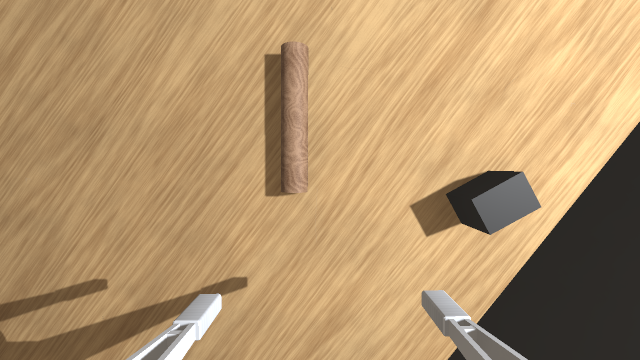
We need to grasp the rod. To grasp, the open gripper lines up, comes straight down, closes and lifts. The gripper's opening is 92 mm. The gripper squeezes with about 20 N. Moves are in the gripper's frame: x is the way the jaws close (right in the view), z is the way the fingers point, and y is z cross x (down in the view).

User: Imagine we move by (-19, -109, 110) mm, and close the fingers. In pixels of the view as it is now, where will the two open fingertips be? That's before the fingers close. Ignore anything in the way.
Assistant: (241, 111) and (349, 110)

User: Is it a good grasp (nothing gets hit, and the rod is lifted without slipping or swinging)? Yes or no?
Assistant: Yes
